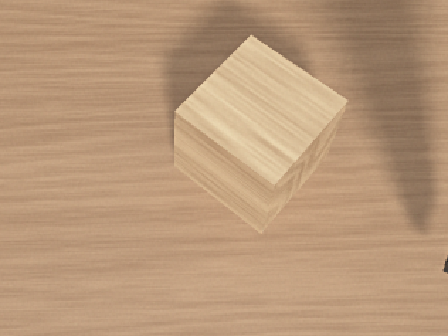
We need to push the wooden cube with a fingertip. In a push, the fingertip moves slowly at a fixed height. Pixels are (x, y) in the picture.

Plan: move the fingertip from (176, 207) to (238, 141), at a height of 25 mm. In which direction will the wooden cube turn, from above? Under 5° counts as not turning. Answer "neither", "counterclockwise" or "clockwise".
neither
